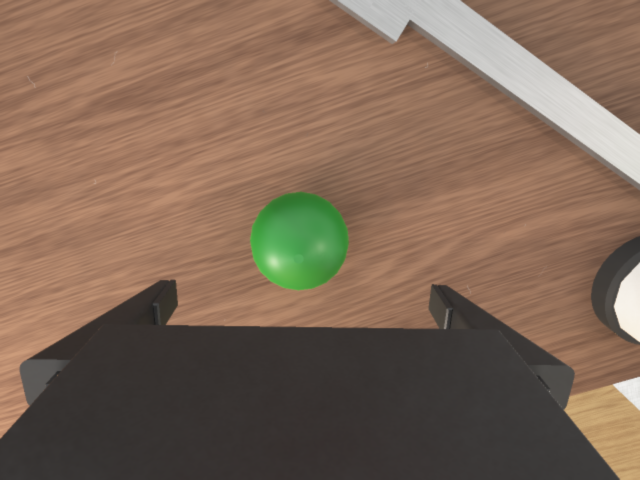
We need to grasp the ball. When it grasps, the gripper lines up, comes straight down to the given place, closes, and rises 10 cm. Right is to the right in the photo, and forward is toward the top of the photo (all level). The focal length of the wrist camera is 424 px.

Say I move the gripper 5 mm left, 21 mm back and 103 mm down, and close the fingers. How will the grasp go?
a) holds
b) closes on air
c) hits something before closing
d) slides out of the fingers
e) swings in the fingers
d

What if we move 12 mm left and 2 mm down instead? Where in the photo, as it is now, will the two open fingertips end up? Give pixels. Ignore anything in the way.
(145, 290) and (396, 294)

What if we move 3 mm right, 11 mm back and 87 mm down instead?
(229, 243) and (391, 246)
